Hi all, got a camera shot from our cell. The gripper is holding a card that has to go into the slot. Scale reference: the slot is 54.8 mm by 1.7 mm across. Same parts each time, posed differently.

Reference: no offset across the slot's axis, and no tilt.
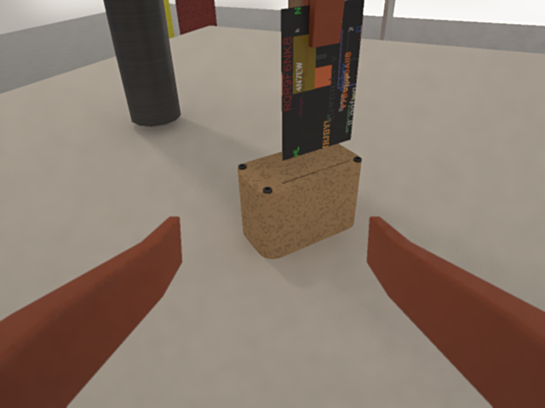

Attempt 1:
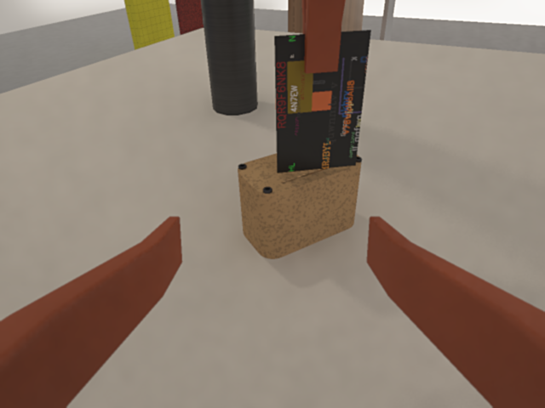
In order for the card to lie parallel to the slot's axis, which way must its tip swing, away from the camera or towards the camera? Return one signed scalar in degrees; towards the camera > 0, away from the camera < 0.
0

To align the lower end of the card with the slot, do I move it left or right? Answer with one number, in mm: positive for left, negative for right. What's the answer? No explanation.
-0.2

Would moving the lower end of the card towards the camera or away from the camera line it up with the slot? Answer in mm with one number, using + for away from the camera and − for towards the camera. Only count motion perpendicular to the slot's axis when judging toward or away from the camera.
0.2

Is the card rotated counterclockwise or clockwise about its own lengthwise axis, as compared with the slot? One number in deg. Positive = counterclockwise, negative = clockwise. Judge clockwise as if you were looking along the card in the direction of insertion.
-22

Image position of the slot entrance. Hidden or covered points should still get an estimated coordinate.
(316, 171)

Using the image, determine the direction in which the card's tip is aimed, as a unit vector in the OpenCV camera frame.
[0.03, 0.82, 0.57]

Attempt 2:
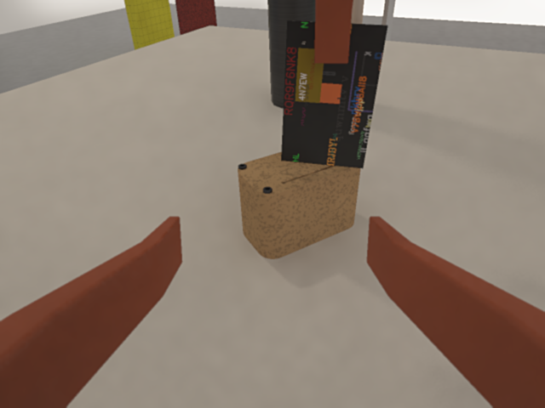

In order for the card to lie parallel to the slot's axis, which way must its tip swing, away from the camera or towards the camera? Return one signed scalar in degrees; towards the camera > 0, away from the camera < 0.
-3

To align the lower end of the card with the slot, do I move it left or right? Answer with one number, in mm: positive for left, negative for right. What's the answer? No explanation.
2.9

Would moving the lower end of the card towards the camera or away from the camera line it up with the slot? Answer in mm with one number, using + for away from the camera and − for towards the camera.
2.1

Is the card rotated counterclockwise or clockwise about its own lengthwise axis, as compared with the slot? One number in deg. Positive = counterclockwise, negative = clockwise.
-39

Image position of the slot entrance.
(316, 171)

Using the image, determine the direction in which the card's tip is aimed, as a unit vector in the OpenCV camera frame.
[-0.02, 0.84, 0.54]

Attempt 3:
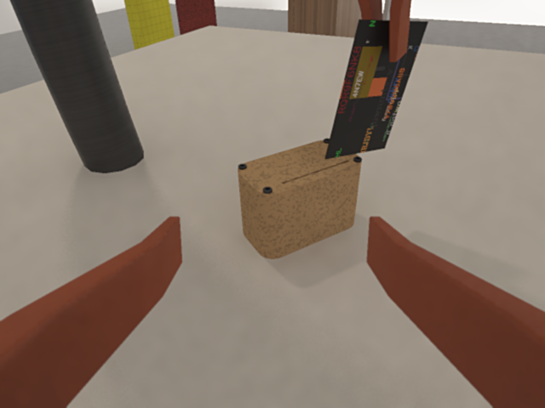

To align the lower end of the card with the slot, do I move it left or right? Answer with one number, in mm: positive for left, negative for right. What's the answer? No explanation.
25.4

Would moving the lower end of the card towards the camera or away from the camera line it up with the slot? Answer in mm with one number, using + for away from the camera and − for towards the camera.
-17.8

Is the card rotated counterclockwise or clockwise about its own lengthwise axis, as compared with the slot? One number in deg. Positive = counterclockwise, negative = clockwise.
-1

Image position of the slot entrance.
(316, 171)

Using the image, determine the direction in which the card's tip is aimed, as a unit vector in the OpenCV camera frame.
[-0.13, 0.81, 0.58]

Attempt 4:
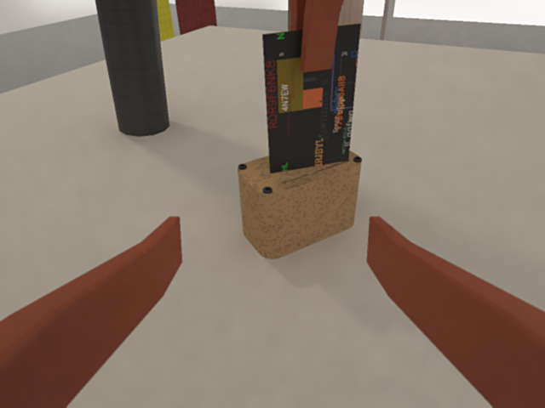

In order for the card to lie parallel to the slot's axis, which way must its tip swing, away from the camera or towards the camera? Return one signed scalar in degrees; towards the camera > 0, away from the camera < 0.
3

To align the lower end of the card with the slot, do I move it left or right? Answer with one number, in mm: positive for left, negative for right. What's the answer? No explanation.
-4.8

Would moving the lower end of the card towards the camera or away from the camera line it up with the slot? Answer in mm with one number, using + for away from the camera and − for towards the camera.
3.9

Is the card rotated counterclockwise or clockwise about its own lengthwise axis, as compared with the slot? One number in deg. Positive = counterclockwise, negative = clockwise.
-17

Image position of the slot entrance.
(316, 171)

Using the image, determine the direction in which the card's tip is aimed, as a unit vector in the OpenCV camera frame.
[0.05, 0.79, 0.61]

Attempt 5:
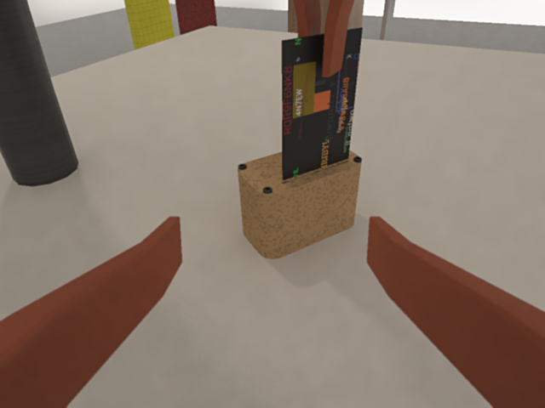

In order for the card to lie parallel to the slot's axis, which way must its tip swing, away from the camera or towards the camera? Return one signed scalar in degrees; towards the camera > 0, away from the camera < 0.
0

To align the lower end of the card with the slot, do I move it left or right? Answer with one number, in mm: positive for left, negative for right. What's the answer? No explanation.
-0.2

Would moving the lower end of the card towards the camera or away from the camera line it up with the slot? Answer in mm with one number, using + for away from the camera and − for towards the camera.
-0.3

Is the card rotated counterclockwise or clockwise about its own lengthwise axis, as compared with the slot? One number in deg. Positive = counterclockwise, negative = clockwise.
0

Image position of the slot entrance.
(316, 171)

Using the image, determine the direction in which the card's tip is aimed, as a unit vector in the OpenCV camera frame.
[0.02, 0.82, 0.57]

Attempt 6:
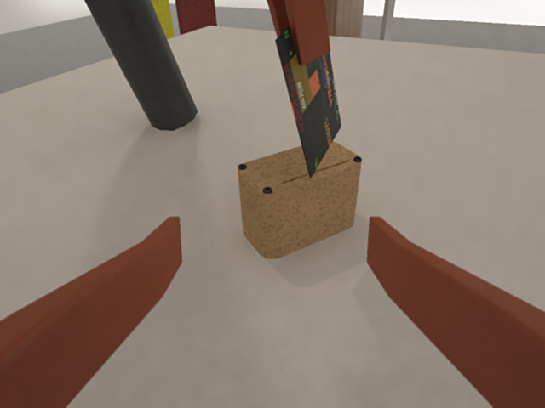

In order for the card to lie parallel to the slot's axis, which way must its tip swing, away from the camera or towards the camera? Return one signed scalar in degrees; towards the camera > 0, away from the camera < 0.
10

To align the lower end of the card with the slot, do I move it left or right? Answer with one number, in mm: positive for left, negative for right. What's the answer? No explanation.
5.7

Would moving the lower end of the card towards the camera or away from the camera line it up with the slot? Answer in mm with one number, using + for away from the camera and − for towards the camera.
1.9

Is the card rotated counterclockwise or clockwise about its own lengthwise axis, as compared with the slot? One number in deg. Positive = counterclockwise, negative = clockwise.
31

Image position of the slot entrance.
(316, 171)

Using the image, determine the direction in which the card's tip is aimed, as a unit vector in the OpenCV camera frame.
[0.26, 0.70, 0.66]

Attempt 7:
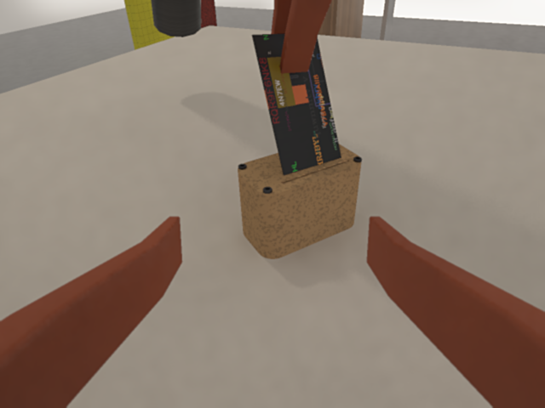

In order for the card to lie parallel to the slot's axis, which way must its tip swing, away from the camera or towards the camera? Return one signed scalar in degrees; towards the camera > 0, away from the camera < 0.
-24

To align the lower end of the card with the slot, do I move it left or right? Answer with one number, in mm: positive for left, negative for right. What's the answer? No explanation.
-2.0

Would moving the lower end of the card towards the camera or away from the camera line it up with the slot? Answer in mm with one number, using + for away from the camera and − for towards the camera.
1.5

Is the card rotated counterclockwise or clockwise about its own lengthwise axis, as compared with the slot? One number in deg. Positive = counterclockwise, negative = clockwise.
11

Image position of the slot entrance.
(316, 171)

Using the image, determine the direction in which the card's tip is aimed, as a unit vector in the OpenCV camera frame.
[0.22, 0.96, 0.15]
